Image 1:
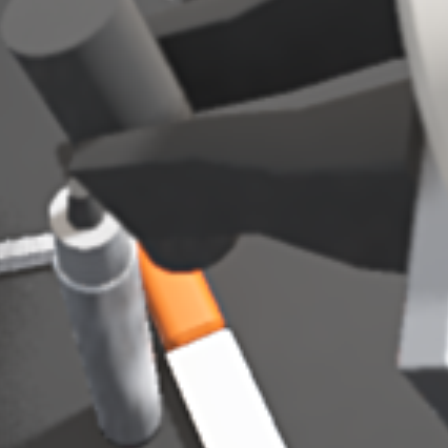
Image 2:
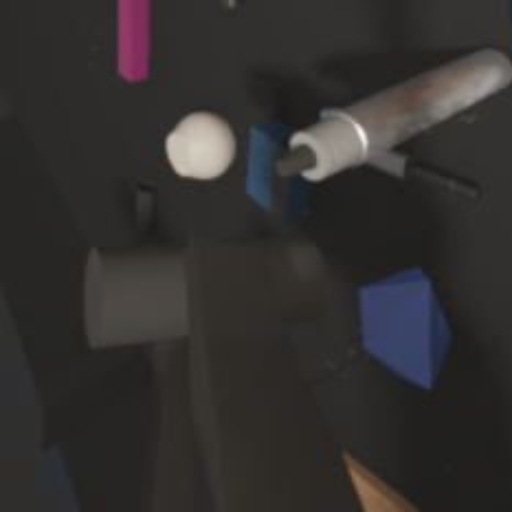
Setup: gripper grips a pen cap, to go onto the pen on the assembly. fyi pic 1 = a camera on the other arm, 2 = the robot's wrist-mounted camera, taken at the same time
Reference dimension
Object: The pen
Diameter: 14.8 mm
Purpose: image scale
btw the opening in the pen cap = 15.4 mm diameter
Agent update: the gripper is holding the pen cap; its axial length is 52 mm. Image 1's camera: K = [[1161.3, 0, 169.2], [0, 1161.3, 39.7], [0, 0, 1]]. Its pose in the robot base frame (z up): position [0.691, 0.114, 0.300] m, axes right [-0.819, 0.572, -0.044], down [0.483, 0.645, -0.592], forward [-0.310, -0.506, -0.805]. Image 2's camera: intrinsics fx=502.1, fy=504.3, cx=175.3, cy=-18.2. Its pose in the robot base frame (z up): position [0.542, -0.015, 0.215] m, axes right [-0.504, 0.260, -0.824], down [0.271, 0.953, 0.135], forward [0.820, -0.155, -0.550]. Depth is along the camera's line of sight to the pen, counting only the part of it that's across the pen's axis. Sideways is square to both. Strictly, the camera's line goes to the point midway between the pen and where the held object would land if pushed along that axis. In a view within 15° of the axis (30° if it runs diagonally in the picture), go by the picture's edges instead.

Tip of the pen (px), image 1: (80, 186)
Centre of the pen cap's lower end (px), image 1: (193, 229)
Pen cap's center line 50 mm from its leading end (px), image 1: (66, 16)
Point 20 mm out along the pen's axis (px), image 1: (66, 125)
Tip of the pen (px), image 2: (281, 168)
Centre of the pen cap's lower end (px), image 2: (307, 276)
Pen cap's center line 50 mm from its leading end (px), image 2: (102, 295)
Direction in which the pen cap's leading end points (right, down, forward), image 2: [0.93, 0.12, 0.34]
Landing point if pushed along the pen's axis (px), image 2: (331, 259)
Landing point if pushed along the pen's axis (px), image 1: (194, 253)
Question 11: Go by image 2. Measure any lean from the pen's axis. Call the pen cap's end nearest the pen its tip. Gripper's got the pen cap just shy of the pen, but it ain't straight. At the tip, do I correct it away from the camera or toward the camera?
Away
